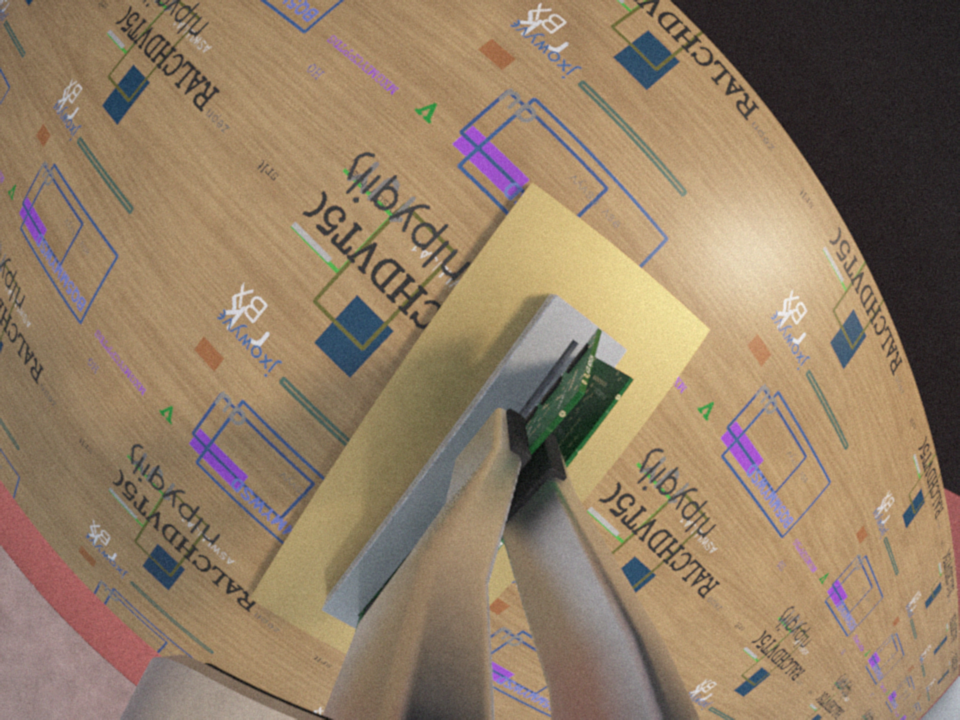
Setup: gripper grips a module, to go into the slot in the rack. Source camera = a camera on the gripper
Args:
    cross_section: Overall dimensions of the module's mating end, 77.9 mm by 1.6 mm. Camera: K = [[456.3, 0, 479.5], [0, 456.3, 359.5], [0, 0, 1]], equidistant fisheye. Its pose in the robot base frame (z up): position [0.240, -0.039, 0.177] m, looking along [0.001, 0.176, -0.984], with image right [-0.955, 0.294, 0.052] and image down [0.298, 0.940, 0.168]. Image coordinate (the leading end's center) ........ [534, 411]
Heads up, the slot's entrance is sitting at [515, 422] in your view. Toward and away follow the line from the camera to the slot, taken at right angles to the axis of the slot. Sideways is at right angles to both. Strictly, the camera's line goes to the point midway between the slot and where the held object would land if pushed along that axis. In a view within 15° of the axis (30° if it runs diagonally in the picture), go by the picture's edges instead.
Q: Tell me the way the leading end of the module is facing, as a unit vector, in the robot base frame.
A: [-0.41, -0.07, -0.91]
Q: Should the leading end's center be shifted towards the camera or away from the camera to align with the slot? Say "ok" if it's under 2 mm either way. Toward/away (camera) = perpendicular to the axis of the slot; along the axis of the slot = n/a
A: Away
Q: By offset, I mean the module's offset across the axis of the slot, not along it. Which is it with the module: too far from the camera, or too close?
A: Too close to the camera, 5.8 mm.
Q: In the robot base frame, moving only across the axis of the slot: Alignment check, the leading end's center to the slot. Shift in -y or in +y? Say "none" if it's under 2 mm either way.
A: +y
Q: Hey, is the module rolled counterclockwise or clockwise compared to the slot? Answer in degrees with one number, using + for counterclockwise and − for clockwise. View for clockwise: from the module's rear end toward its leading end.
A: +2
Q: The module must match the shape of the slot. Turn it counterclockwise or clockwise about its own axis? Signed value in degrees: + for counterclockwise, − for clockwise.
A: -2
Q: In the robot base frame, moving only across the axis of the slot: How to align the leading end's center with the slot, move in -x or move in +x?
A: +x
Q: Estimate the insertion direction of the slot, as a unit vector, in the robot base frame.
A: [0.00, 0.00, -1.00]
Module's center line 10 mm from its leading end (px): [527, 423]
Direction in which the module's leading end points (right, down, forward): [0.32, -0.34, 0.88]
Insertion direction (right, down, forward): [-0.05, -0.17, 0.98]
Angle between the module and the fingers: 19°
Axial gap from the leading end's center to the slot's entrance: 14.2 mm
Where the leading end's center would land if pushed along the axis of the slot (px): [527, 401]
